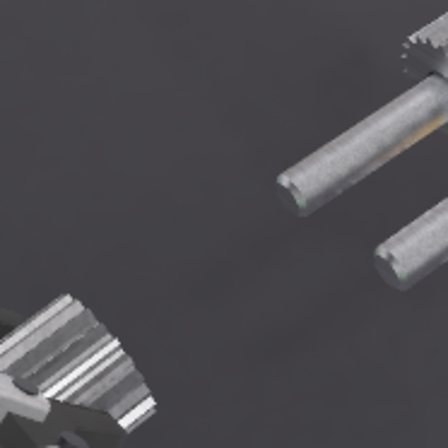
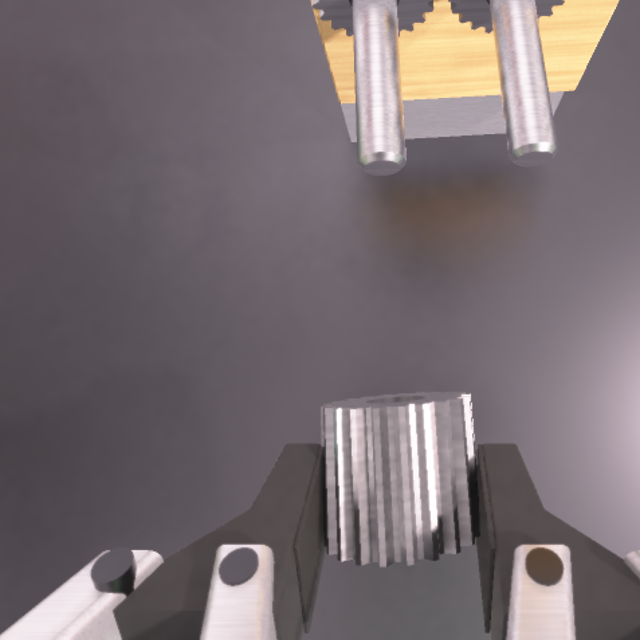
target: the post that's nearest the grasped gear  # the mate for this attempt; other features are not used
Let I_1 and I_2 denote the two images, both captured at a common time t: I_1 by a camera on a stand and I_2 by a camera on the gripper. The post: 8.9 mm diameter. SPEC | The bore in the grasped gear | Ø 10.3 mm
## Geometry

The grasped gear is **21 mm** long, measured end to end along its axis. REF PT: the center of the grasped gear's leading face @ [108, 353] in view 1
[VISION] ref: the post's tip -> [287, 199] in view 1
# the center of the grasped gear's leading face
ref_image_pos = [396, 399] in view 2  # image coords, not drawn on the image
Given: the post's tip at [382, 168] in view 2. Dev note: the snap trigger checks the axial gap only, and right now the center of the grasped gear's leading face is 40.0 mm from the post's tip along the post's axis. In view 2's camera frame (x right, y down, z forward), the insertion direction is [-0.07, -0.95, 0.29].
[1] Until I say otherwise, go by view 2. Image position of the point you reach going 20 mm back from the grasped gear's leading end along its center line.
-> [403, 527]
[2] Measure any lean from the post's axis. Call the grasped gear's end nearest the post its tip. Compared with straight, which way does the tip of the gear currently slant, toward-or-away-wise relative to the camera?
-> Toward the camera
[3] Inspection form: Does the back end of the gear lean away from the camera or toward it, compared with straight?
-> The back end leans 5° away from the camera.
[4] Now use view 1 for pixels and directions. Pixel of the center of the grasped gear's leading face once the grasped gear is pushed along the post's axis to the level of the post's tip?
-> [295, 227]
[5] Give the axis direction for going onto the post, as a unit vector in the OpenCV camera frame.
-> [0.70, -0.48, 0.53]
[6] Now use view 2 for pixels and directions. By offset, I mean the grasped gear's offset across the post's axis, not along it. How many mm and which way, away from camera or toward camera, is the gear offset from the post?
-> 6.8 mm away from the camera.
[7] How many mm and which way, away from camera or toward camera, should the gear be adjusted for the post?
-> 6.8 mm toward the camera.
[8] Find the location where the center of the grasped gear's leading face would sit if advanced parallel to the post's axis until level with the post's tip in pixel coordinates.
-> [385, 183]
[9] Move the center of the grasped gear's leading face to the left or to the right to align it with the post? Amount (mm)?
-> Left, 0.5 mm
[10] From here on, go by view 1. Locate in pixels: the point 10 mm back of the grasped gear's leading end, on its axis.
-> [59, 391]
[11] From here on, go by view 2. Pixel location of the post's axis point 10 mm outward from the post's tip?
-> [384, 220]
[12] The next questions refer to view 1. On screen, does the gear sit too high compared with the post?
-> No
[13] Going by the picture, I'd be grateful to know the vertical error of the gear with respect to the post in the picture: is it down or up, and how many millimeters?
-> Down, 4.9 mm
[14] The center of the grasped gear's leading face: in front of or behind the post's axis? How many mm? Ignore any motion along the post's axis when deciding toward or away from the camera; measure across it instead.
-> Behind, 4.7 mm
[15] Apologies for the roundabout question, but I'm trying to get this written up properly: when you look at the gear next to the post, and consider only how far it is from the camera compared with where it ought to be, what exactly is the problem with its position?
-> It's too far from the camera
